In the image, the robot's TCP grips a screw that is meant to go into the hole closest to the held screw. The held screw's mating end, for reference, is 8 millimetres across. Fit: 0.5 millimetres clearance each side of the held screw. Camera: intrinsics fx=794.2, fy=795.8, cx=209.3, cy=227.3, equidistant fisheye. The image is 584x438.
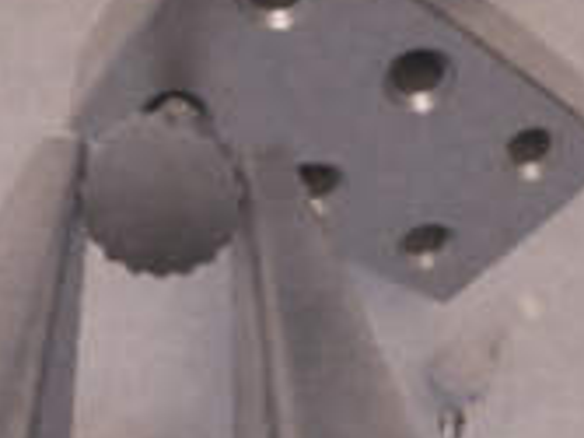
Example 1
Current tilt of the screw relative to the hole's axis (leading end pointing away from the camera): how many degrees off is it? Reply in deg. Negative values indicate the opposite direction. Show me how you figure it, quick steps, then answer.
If it were straight, the screw would be seen about 38° from end-on
It's seen about 14° from end-on
Its tail end leans 38 - 14 = 24° towards the camera, so its leading end points away from the camera
Final answer: 24

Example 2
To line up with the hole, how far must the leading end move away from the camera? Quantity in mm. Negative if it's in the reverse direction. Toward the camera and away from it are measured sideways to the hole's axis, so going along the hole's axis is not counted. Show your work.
Leading end at (176, 121), hole at (175, 121)
Gap along the axis ≈ 2.7 mm
Pushed straight in, it lands at (176, 111)
Its miss has a component of 9.6 px towards the camera
Scale that way ≈ 4.82 px/mm
Offset = 9.6 / 4.82 = 2.0 mm
Final answer: 2.0

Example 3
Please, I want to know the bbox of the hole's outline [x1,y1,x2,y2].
[148, 99, 202, 142]

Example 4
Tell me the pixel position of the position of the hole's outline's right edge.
(202, 122)

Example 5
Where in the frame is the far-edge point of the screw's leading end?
(175, 144)

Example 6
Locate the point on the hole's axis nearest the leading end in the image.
(175, 131)
